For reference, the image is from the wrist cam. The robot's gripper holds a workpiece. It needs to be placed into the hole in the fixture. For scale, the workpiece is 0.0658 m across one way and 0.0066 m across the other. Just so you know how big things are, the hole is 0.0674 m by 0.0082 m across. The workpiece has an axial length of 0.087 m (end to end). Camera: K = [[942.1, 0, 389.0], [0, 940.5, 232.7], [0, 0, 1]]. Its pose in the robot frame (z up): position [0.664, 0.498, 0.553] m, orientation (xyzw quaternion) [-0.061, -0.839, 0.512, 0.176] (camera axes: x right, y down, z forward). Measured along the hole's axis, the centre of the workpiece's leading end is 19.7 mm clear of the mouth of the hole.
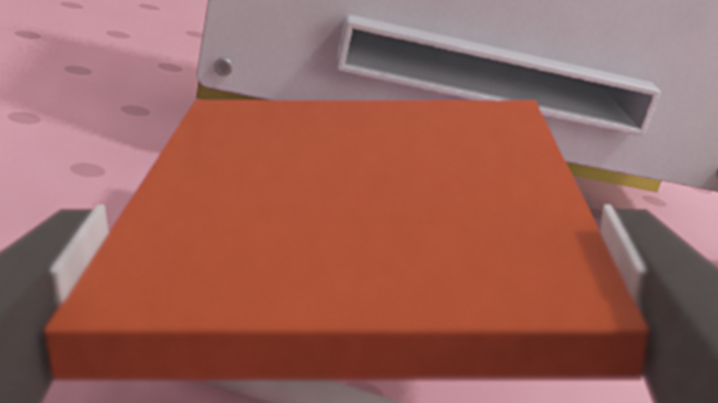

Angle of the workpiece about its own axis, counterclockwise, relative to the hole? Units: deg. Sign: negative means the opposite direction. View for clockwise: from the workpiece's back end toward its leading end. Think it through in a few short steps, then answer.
Across its leading end, its midline runs from (196, 116) to (534, 116)
Matched to the hole, that would run from (197, 77) to (527, 153)
So it's rolled about 13° counterclockwise
Answer: 13
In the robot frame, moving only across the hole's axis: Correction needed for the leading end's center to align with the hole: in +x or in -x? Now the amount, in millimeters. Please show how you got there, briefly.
Move right ≈ 28.5 mm, along [-0.82, 0.19, 0.54]
Move away from the camera ≈ 9.4 mm, along [-0.53, 0.12, -0.84]
x: 28.5 × -0.82 + 9.4 × -0.53 = -28.4 mm
Answer: -x, 28.4 mm
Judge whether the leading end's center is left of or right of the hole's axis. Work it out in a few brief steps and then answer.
Leading end at (365, 116), hole at (501, 80)
Gap along the axis ≈ 19.7 mm
Pushed straight in, it lands at (361, 86)
Its miss has a component of 133.7 px left
Scale that way ≈ 4.69 px/mm
Offset = 133.7 / 4.69 = 28.5 mm
Answer: left
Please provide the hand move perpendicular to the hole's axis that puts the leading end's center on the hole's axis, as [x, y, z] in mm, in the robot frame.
[-28.2, 6.7, 7.6]
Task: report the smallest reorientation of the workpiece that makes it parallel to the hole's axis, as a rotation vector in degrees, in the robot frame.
[-1, 0, 4]
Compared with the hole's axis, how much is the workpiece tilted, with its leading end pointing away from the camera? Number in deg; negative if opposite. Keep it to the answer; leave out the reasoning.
3
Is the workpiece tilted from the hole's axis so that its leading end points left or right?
right
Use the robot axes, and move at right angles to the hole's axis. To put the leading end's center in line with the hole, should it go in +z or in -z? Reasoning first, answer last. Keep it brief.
Move right ≈ 28.5 mm, along [-0.82, 0.19, 0.54]
Move away from the camera ≈ 9.4 mm, along [-0.53, 0.12, -0.84]
z: 28.5 × 0.54 + 9.4 × -0.84 = 7.5 mm
Answer: +z
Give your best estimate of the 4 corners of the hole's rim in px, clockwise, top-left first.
(352, 28), (653, 95), (640, 129), (343, 66)
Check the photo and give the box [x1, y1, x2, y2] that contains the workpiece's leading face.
[194, 99, 535, 132]
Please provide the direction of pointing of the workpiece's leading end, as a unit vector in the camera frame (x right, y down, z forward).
[0.00, -0.42, 0.91]
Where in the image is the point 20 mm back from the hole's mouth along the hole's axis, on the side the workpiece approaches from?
(518, 110)
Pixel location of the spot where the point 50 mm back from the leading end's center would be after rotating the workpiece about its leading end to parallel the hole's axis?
(378, 227)
